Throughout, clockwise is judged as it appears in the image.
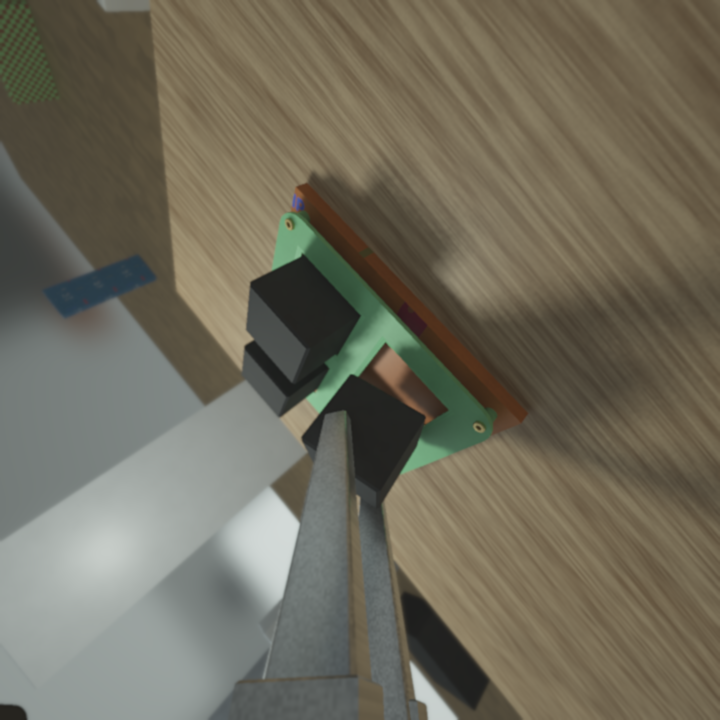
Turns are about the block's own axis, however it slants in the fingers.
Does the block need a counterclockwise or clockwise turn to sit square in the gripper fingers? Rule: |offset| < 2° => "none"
Counterclockwise

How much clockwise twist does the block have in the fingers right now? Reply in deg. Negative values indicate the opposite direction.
+21
